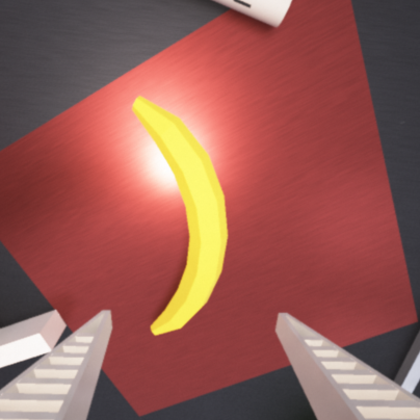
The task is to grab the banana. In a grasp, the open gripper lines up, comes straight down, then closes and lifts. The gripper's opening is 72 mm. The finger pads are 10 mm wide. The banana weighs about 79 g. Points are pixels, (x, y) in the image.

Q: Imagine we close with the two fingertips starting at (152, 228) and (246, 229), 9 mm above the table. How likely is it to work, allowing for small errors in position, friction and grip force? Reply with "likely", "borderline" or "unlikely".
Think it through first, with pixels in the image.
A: Way in: clear.
The fingers overlap it by 15 mm from their tips.
Width at the pads: 29 mm
Once gripped, the pads press on it about 5° from head-on.
Weight: about 79 g
Center of mass: (193, 236), 13 mm horizontally from the middle of where it's gripped
The pads can hold that.
Answer: likely
